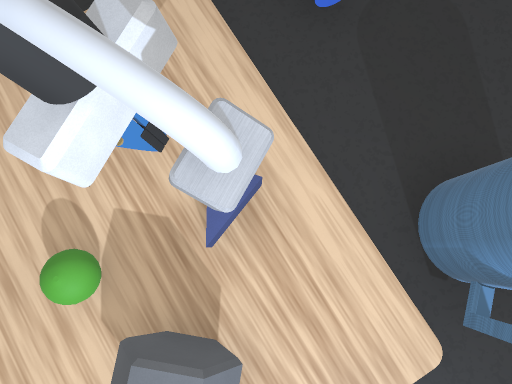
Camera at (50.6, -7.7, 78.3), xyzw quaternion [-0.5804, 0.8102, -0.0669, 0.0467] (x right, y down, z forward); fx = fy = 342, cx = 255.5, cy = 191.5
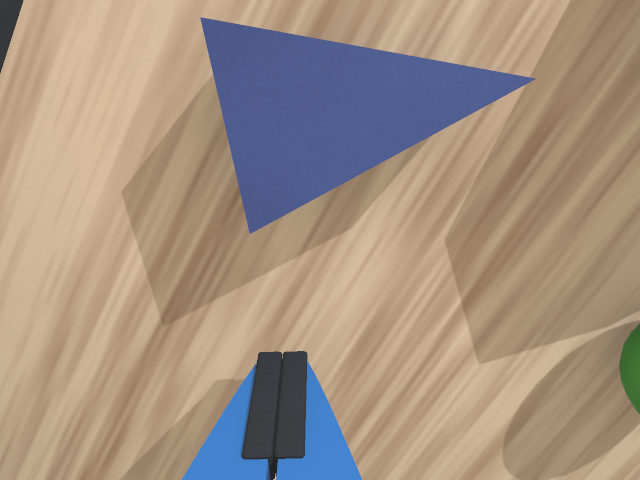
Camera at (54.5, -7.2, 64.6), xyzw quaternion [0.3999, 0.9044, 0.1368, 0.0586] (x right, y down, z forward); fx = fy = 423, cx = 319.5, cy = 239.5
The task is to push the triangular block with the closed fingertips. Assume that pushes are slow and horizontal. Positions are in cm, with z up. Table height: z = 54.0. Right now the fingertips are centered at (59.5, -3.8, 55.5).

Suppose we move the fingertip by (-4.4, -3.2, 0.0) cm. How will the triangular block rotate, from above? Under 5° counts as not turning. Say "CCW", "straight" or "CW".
CW

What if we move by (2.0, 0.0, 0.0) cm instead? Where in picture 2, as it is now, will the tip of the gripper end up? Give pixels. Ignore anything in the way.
(234, 411)
